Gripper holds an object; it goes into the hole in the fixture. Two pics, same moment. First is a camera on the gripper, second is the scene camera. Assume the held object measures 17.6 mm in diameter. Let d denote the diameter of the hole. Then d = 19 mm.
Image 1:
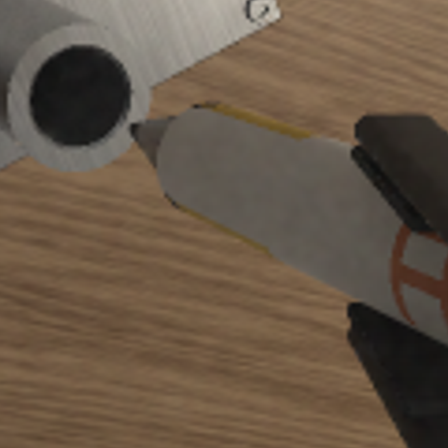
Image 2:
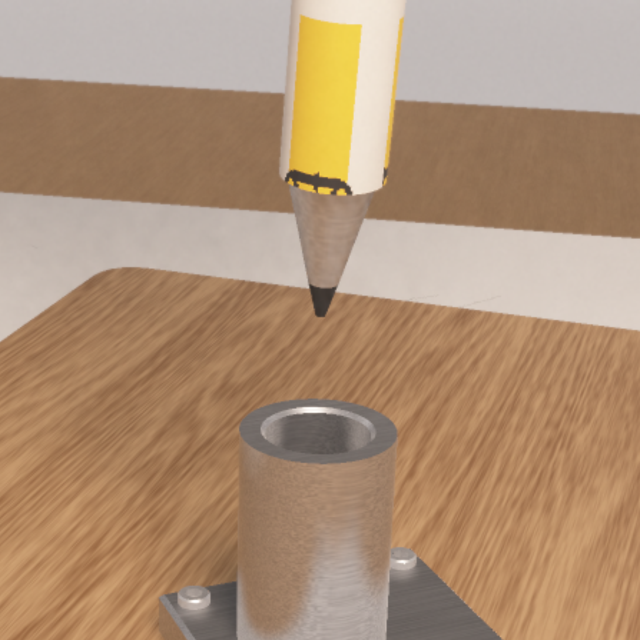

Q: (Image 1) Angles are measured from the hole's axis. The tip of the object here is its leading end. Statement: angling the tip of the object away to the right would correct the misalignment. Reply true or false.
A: true
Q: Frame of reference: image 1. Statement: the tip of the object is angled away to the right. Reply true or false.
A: false
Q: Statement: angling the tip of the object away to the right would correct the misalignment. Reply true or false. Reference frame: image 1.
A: true
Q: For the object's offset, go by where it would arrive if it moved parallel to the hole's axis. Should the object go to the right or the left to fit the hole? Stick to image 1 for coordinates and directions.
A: It should go to the left.
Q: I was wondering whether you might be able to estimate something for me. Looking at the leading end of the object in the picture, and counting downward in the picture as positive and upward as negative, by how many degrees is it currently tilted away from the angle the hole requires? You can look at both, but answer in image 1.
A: +3°
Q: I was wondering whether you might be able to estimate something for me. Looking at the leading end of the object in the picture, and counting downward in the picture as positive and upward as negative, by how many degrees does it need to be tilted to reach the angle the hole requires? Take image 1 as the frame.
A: -3°
